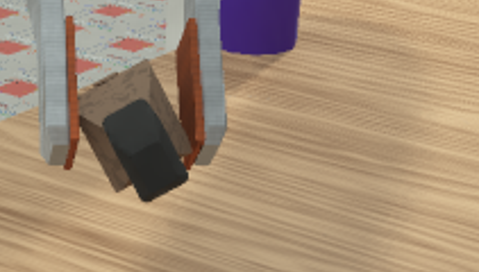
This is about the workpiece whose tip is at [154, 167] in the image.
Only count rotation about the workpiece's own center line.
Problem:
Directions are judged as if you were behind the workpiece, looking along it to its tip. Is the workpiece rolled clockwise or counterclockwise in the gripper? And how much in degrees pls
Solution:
clockwise, 30°
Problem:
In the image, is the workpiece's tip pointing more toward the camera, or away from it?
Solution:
toward
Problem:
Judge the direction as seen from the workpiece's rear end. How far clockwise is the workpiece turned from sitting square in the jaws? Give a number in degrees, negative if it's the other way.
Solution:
30
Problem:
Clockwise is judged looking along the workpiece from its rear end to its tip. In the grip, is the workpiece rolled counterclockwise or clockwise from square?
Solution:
clockwise
